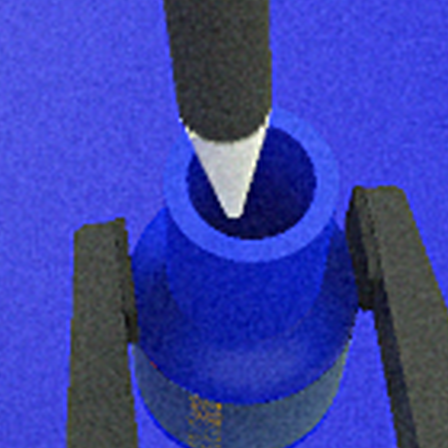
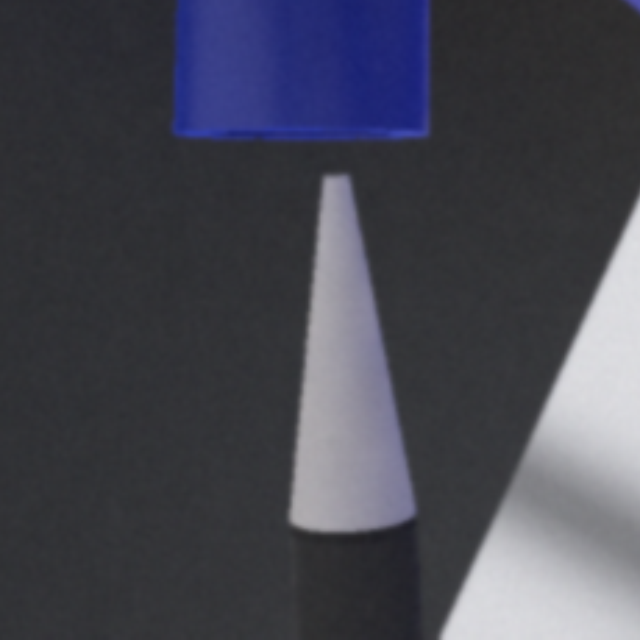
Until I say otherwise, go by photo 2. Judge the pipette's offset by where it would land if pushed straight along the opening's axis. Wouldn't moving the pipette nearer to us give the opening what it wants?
No
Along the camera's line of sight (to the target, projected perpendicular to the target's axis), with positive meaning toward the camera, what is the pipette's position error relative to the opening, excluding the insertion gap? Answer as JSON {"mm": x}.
{"mm": 5.9}
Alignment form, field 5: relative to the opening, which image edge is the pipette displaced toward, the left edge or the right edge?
Right edge
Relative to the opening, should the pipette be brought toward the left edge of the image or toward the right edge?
It should be brought toward the left edge.
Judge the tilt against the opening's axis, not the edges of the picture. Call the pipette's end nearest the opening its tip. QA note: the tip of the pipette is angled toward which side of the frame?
Left
